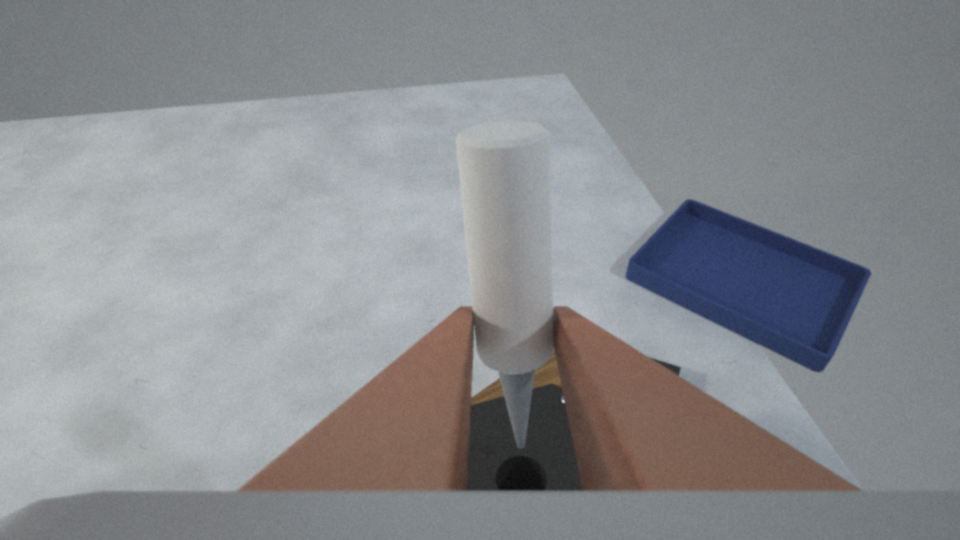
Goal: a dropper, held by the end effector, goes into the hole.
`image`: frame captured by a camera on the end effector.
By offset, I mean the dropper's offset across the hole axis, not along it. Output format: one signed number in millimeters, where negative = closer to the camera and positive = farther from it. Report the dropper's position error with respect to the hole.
5.0
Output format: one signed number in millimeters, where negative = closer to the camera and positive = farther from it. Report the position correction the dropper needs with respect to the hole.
-5.0
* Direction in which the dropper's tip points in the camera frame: [0.07, 0.88, 0.46]
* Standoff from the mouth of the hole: 0.0079 m
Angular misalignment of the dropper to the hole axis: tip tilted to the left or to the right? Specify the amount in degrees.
6° right
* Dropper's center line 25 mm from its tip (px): (516, 365)
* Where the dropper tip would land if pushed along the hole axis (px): (519, 460)
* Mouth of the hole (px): (521, 479)
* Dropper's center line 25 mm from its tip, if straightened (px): (525, 387)
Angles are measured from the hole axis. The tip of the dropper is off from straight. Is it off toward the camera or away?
toward
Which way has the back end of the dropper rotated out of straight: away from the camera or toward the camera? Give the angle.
Away from the camera, 15°
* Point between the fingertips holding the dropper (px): (513, 321)
